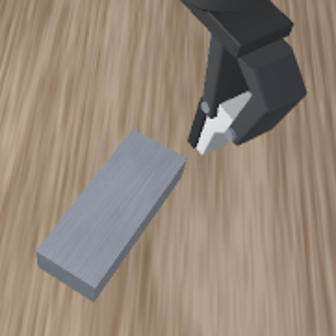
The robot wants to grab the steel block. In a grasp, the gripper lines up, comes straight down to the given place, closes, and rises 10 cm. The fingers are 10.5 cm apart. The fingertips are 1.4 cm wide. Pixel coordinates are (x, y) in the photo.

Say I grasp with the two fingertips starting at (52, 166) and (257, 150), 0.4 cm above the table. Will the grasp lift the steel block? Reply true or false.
false
